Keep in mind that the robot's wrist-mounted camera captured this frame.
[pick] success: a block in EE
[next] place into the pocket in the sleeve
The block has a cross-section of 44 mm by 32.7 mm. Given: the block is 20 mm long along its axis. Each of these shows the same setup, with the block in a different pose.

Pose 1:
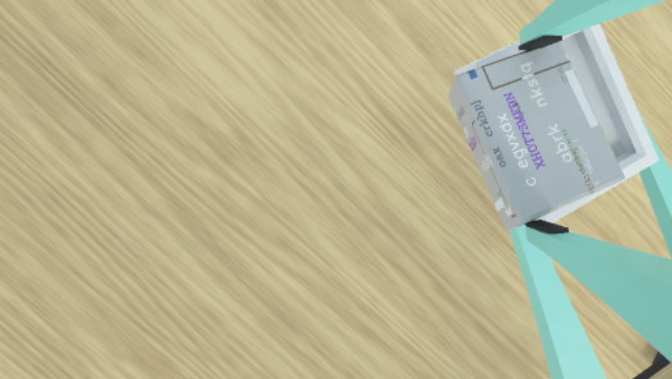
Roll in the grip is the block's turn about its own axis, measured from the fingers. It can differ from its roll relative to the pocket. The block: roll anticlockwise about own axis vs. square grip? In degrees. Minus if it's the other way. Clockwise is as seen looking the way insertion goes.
19
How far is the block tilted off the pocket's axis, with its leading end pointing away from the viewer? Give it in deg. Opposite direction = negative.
7
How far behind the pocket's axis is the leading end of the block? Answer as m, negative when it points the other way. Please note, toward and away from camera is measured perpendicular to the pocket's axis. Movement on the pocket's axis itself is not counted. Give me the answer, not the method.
-0.020
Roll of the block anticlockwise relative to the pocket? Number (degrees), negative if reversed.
-6
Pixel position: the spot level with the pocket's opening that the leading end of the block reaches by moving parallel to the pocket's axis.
[515, 144]

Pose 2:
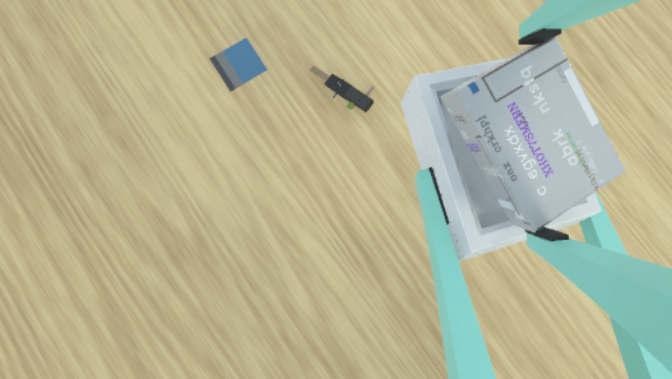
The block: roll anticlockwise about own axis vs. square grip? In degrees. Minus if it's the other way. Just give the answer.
28
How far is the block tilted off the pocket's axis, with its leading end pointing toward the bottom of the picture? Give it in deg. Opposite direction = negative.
-19
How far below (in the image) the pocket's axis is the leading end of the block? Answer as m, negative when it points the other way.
0.000
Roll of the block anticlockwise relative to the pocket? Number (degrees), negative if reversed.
17
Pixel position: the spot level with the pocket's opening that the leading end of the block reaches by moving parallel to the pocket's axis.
[510, 143]

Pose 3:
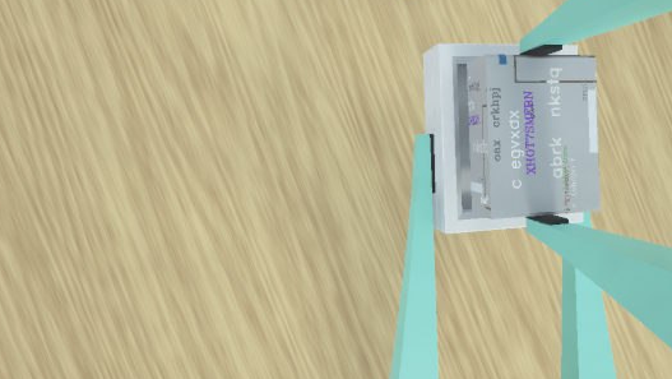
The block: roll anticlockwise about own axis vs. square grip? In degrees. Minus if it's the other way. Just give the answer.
0
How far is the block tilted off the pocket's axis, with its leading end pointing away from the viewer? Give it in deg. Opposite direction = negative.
0
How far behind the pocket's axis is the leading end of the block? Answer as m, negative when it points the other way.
0.000
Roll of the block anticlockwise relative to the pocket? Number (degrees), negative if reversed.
0
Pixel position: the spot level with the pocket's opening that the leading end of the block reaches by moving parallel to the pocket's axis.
[514, 136]

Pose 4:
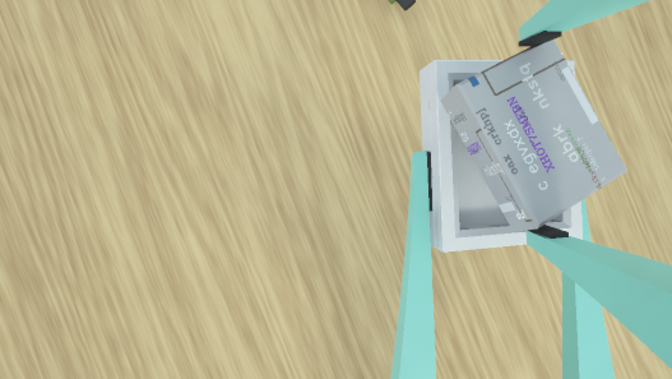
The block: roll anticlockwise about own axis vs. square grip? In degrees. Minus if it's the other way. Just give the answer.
25
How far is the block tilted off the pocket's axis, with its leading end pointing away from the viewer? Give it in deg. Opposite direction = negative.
-1
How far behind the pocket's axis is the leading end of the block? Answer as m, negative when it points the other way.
0.001
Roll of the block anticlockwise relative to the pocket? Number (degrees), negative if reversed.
26
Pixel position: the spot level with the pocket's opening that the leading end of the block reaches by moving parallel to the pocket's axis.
[515, 141]

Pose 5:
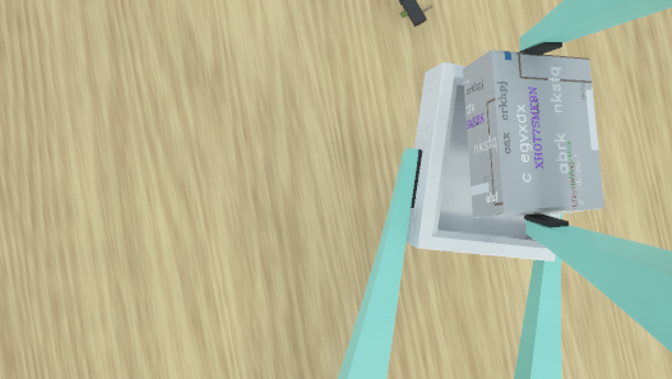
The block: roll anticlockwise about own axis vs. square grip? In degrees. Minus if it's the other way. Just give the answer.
-3
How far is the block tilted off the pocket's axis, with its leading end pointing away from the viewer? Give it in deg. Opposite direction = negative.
-8
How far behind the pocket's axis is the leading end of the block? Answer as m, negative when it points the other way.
0.001
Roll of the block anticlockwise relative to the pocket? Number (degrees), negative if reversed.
9
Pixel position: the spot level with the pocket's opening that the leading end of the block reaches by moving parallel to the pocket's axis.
[503, 144]

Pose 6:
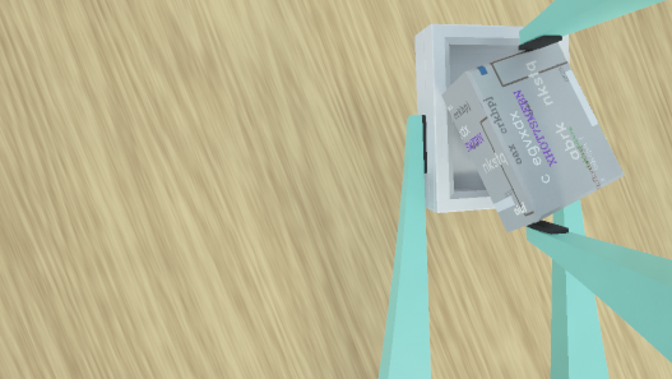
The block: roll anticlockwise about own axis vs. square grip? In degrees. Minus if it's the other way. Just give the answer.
19
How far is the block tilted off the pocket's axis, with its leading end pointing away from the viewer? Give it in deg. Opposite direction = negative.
-7
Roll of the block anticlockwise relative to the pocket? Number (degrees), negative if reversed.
20
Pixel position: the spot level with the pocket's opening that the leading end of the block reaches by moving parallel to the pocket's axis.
[506, 144]

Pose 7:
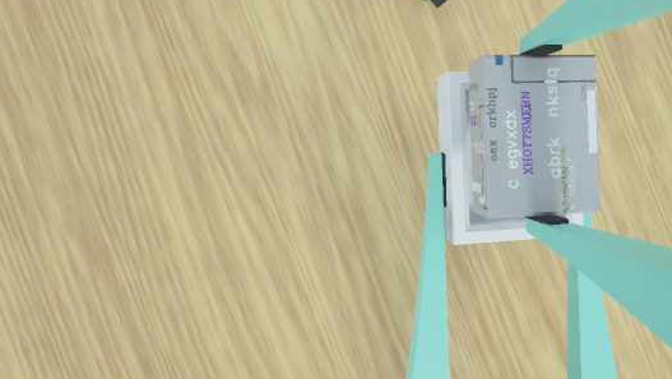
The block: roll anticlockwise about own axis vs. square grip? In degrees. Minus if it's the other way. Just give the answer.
0
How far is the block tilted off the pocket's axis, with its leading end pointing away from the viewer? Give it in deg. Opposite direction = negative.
0
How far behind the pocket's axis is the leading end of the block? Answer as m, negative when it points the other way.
-0.005
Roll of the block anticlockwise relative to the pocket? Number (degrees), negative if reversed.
0
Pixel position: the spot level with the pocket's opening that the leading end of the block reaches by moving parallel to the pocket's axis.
[504, 136]

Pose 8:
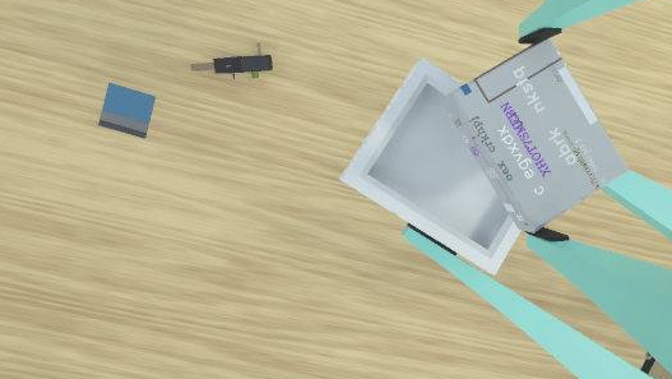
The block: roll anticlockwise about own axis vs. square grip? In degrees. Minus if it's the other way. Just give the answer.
29
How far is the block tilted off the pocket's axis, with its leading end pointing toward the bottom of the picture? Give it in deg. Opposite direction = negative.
2
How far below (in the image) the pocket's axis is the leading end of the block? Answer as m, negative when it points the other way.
-0.009
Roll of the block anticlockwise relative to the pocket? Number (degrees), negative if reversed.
-26
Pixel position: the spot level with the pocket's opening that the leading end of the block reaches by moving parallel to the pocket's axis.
[511, 139]
